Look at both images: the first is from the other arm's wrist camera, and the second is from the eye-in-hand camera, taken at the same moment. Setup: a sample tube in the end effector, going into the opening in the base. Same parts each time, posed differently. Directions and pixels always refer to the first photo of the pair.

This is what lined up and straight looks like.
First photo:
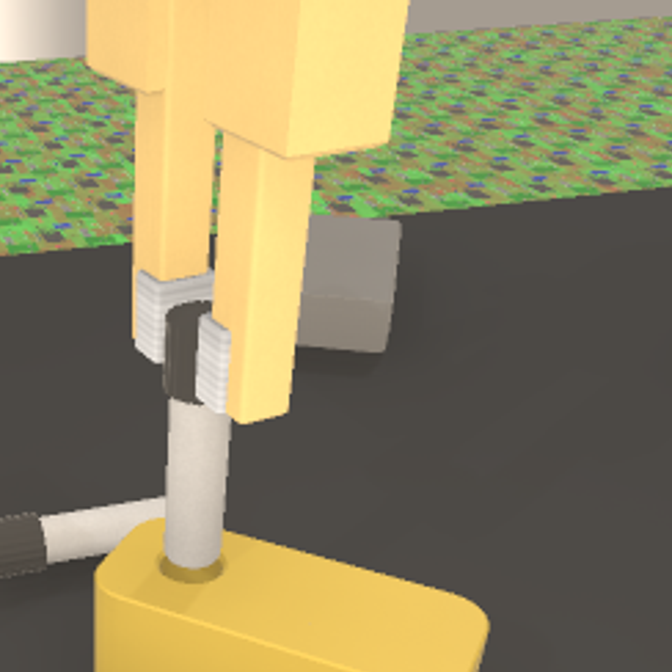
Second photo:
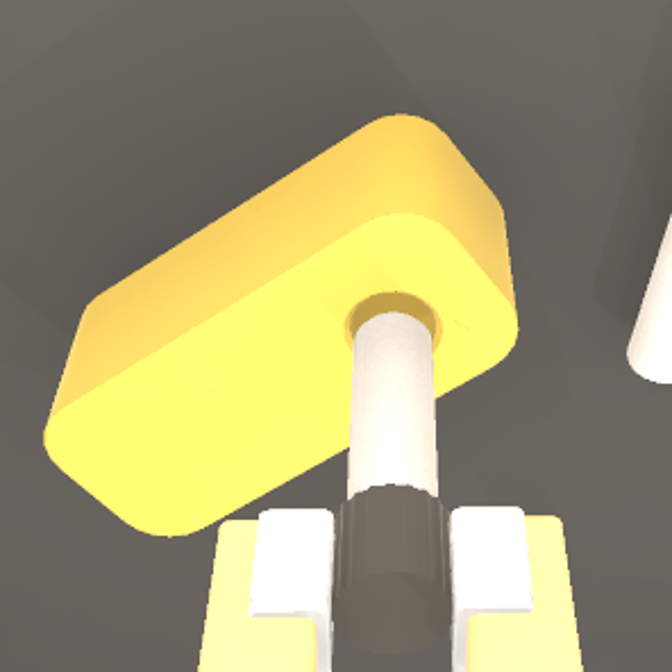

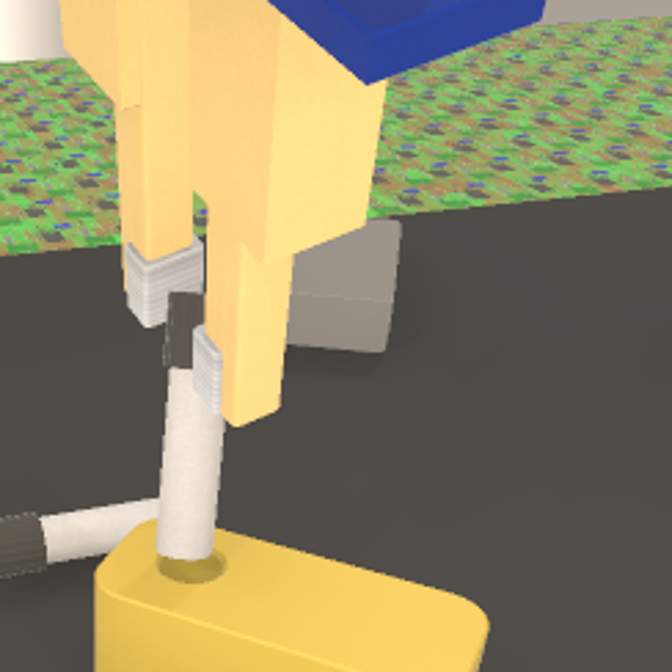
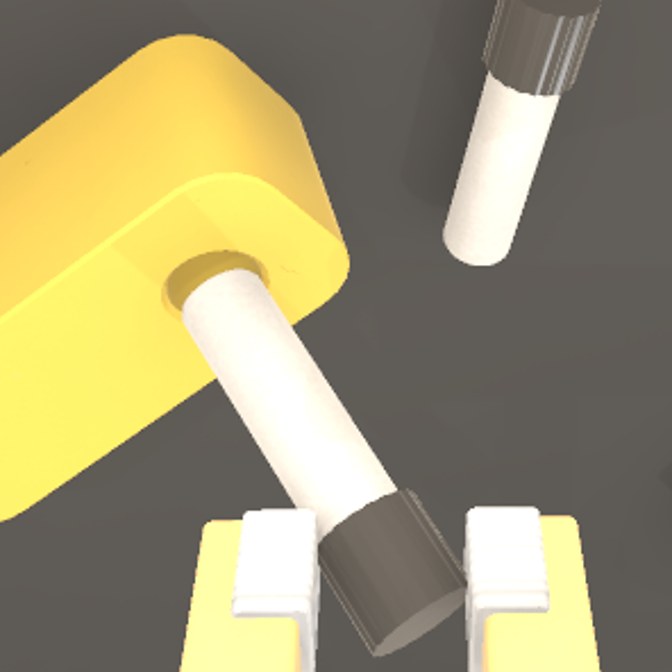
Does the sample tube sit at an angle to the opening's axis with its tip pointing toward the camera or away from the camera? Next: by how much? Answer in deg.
toward, 21 degrees
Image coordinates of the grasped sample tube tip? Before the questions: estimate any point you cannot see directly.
(183, 553)
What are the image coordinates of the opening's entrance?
(191, 562)

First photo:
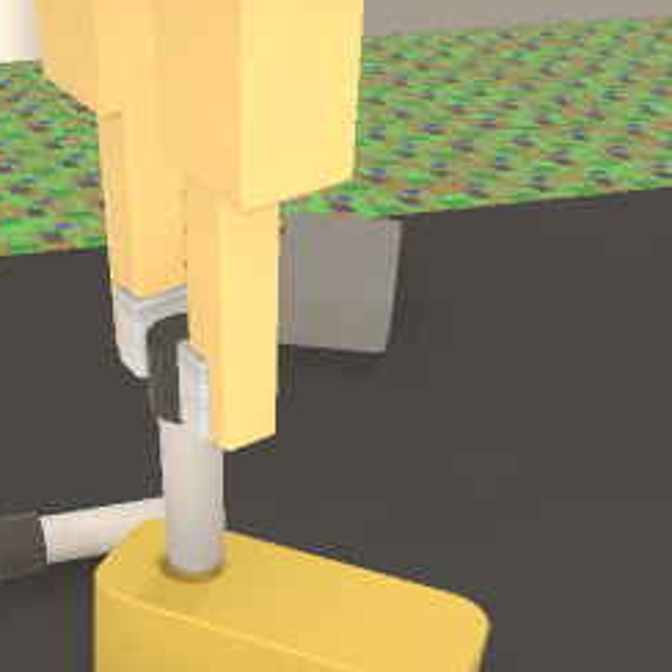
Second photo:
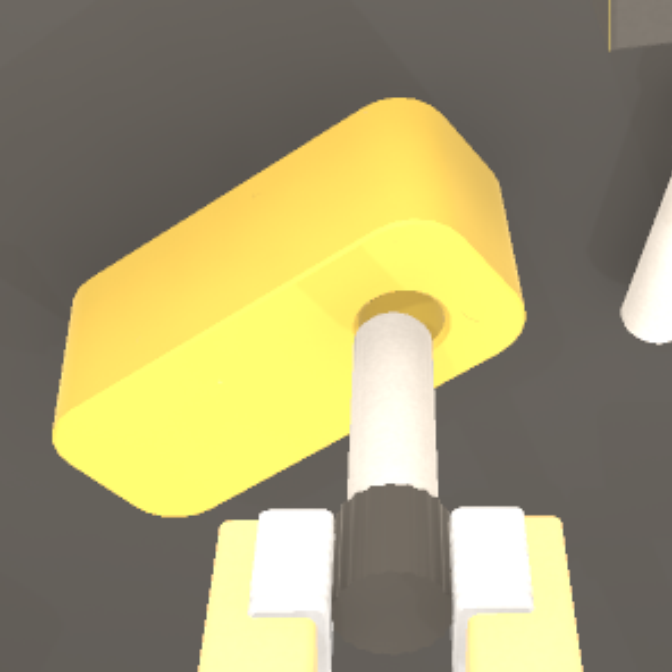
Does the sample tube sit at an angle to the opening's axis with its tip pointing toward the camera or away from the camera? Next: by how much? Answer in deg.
away, 7 degrees
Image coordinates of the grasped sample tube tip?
(195, 554)
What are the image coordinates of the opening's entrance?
(191, 562)
